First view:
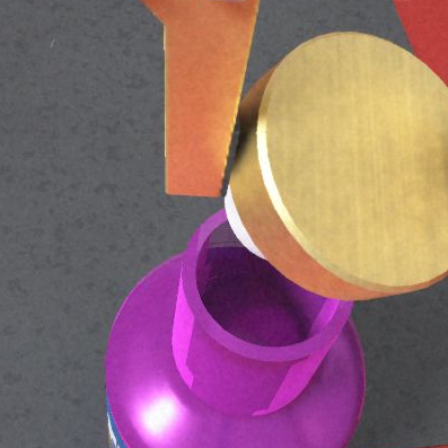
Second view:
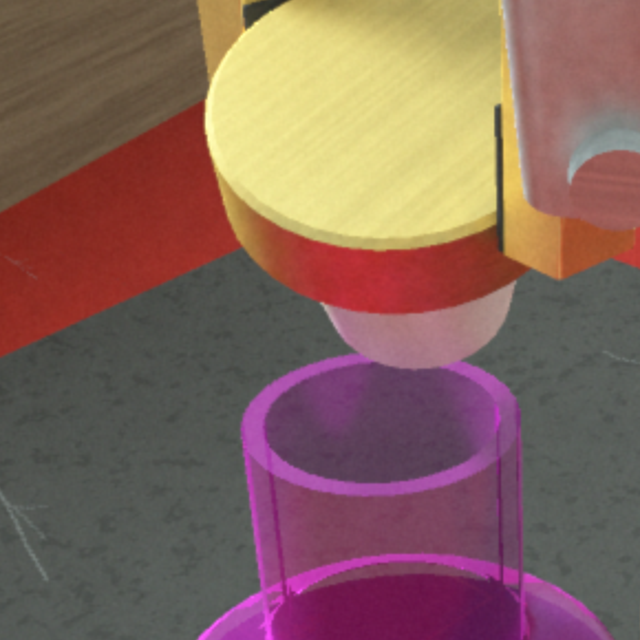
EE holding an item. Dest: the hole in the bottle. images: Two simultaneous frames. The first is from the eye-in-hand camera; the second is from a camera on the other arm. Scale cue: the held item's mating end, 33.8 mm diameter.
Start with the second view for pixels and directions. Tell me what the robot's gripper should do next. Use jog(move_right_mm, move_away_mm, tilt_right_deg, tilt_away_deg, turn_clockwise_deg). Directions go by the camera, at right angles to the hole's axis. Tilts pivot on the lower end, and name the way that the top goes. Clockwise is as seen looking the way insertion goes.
jog(-6.6, -5.8, 3, 24, 0)
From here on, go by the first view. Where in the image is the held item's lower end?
[278, 203]
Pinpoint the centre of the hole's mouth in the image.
[269, 274]
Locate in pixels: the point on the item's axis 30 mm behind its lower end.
[352, 167]
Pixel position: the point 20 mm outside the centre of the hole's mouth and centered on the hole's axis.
[285, 230]
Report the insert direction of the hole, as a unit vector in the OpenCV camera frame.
[-0.16, 0.63, 0.76]
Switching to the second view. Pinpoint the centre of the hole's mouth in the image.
[382, 419]
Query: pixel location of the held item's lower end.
[419, 295]
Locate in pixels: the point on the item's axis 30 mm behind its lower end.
[400, 150]
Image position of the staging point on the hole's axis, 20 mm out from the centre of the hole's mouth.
[373, 297]
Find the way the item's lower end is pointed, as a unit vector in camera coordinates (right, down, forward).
[-0.02, 0.50, 0.87]
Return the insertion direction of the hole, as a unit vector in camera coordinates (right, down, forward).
[-0.02, 0.81, 0.58]
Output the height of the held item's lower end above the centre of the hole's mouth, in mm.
17.0 mm
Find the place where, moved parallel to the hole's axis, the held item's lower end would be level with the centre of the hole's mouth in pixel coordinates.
[425, 396]
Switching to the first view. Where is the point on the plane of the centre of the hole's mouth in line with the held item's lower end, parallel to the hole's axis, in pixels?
[266, 241]
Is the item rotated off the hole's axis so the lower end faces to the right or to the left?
left
